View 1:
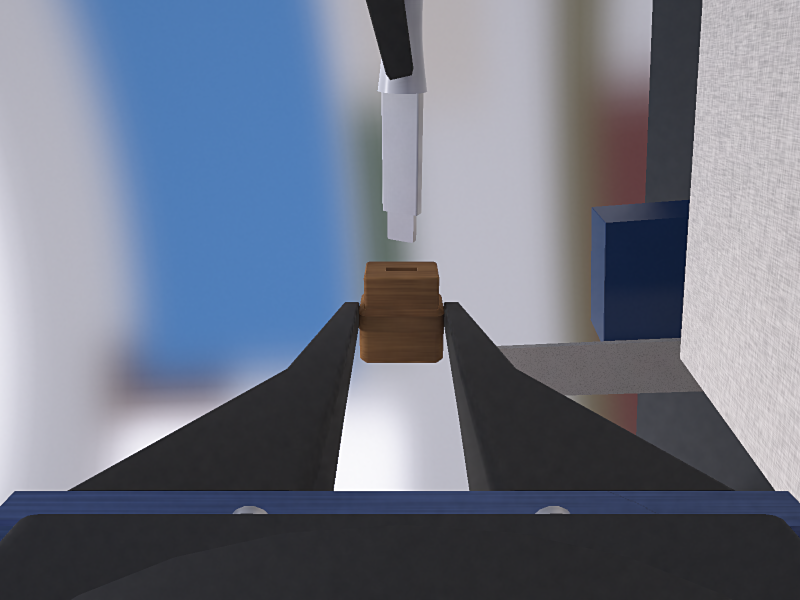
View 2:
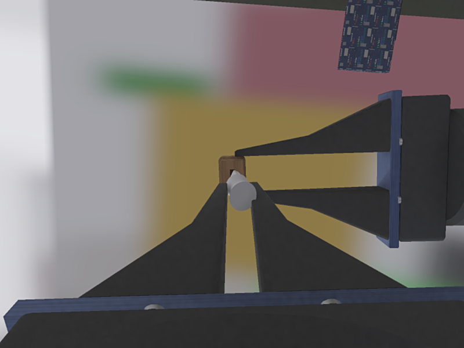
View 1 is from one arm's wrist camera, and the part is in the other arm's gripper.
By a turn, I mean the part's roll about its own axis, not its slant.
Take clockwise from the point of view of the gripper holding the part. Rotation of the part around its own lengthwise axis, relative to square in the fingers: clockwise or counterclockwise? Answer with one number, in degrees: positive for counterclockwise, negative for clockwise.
-26

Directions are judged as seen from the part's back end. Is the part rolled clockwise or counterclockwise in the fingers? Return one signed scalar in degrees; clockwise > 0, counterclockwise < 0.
26

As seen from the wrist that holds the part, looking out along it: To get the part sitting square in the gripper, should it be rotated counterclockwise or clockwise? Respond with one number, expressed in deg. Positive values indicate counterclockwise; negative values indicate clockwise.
26
